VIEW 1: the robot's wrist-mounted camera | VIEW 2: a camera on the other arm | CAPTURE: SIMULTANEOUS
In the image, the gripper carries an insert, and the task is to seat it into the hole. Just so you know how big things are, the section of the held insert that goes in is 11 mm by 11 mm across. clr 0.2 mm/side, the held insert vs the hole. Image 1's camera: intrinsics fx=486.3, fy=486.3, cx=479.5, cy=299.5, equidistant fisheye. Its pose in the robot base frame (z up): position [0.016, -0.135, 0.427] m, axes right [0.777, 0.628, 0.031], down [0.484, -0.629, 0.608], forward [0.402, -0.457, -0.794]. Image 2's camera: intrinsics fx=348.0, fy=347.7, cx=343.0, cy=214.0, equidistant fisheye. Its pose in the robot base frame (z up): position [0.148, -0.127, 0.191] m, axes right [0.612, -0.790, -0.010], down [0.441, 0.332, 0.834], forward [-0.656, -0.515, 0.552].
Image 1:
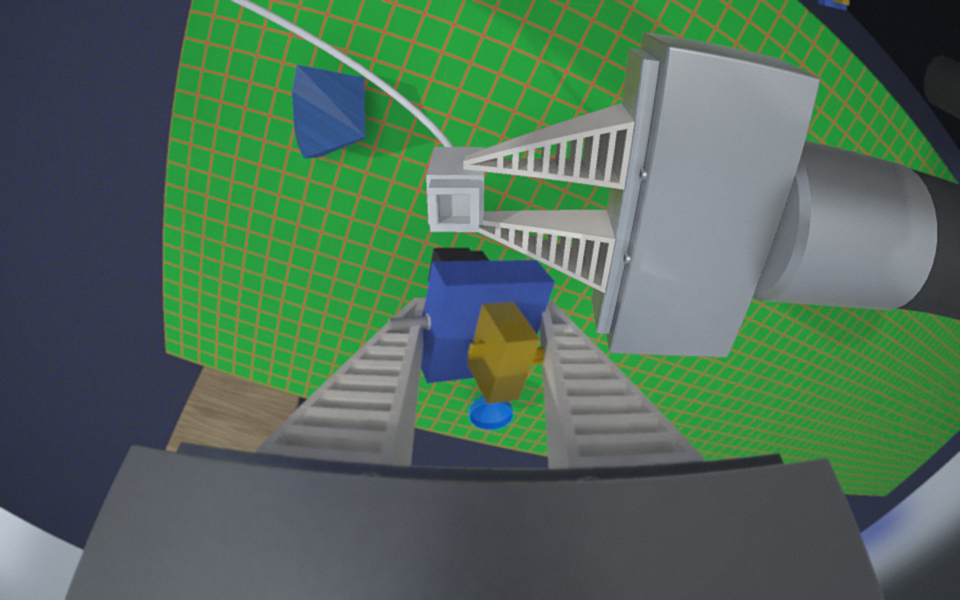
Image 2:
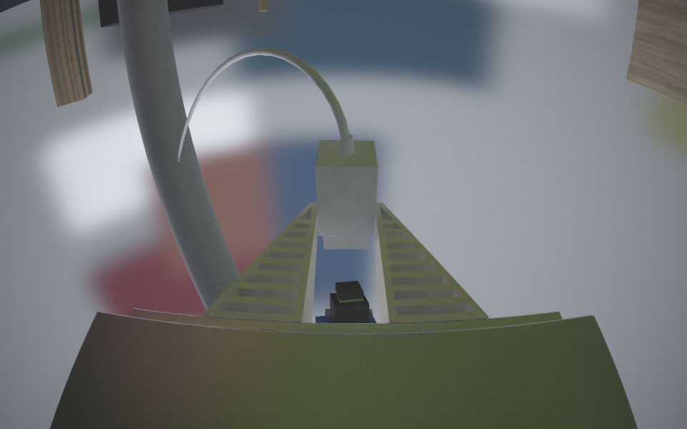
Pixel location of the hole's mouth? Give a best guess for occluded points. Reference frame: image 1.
(454, 210)

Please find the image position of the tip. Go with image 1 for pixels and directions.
(447, 263)

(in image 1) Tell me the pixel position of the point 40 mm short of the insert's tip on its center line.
(500, 351)

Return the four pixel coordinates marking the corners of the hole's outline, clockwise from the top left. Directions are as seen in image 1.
(437, 195), (470, 195), (470, 224), (438, 224)

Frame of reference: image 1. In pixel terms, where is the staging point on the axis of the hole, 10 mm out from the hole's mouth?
(452, 224)

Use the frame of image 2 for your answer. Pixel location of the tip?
(349, 286)

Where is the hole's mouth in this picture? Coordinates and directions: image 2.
(346, 235)

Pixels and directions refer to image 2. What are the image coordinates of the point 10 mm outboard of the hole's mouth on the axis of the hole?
(346, 253)

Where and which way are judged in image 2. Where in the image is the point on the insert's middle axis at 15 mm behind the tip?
(348, 314)

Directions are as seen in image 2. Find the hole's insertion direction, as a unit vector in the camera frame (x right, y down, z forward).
[0.00, -0.81, -0.59]

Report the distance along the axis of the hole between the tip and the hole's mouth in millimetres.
30.8 mm

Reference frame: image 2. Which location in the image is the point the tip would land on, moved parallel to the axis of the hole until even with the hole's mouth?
(350, 234)

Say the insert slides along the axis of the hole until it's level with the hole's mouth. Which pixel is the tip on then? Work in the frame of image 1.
(453, 214)

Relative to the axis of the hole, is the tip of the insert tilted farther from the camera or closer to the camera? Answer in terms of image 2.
Farther

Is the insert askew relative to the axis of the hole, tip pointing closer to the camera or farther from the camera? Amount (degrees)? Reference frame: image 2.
Farther, 22°

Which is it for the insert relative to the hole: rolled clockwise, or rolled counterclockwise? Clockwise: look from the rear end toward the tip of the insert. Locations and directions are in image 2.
Clockwise

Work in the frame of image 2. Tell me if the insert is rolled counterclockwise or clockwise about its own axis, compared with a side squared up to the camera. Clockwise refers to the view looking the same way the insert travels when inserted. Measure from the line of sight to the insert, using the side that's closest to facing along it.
Clockwise

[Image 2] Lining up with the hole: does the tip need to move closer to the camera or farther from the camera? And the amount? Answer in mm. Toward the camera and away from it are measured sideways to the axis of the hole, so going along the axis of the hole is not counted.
Closer, 0.1 mm

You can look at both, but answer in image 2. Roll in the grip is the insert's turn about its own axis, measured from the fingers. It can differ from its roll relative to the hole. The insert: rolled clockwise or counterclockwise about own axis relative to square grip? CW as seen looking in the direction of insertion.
Clockwise
